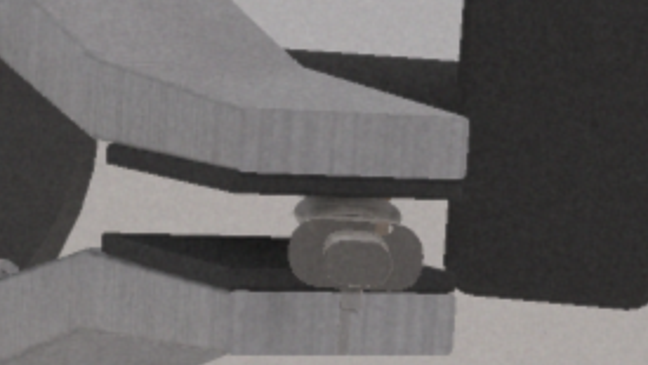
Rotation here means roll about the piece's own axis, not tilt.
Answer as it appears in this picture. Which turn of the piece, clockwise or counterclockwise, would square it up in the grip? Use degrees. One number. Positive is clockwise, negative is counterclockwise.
0
